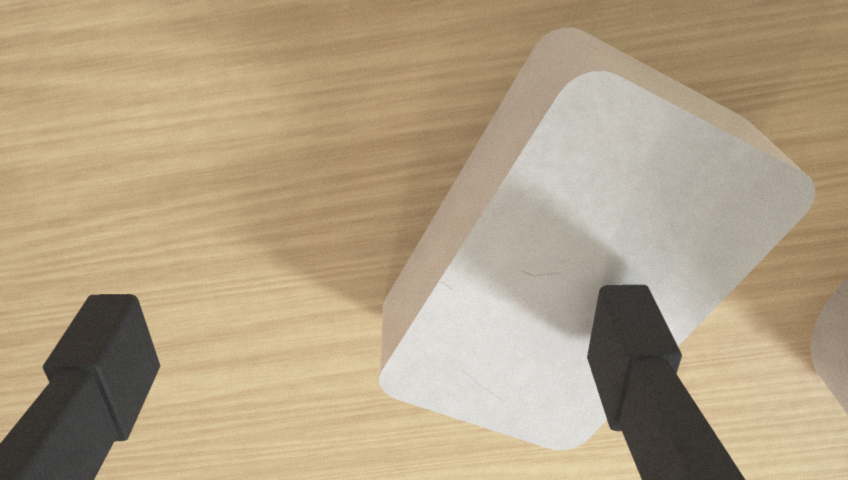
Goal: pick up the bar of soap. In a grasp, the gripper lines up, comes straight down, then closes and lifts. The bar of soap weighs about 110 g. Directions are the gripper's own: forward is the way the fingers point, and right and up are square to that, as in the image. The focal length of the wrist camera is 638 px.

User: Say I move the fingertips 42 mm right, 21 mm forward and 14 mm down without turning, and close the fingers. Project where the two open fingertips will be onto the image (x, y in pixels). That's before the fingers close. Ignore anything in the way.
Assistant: (355, 312) and (727, 305)

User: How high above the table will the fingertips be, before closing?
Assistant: 9 mm

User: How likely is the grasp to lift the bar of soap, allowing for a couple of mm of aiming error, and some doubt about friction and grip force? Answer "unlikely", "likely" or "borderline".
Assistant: likely
